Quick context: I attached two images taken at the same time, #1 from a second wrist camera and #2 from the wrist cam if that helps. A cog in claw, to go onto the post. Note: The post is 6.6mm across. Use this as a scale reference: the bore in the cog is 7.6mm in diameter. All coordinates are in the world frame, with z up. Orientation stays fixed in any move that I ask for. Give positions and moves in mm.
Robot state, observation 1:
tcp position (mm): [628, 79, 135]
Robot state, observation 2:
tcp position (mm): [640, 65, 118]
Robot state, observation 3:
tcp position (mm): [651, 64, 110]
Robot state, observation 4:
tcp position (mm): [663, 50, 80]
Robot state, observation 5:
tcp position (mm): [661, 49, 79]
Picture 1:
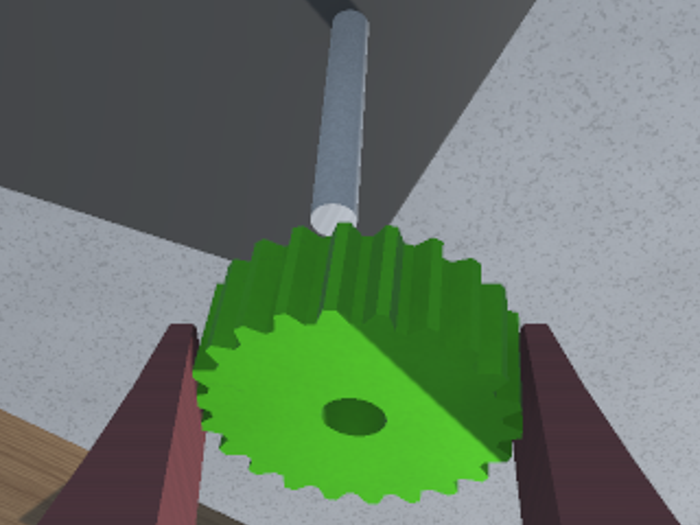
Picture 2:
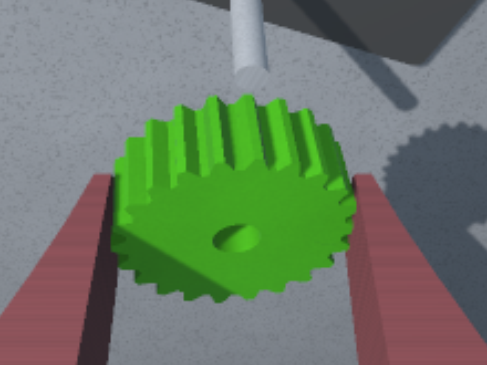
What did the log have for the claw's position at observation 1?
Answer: [628, 79, 135]

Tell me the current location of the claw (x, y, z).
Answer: [661, 49, 79]

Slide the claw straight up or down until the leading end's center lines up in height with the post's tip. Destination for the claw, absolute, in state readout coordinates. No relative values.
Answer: [661, 49, 59]

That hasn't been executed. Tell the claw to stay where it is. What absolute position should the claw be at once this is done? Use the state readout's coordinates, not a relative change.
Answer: [661, 49, 79]
